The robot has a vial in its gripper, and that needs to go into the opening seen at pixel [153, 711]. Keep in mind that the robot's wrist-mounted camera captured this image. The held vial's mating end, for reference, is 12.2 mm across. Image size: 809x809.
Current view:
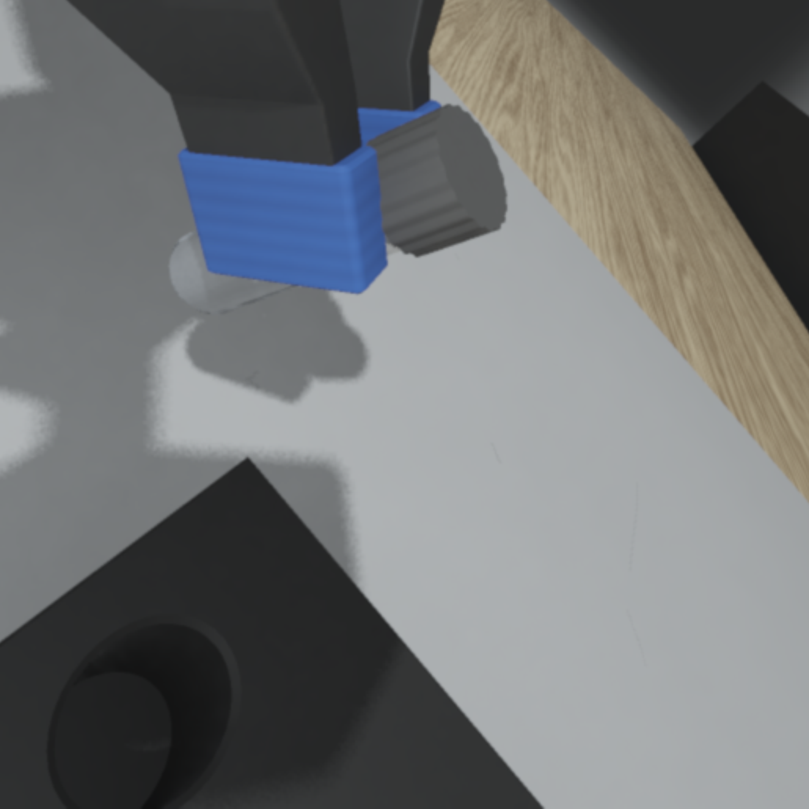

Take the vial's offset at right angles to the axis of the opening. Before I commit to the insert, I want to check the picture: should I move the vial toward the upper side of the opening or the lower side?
Move it toward the lower side in the picture.

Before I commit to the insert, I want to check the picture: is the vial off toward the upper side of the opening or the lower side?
It's off toward the upper side in the picture.

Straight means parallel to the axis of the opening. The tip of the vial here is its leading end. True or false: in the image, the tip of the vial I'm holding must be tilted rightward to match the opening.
True

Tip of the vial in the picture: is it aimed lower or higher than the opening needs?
higher
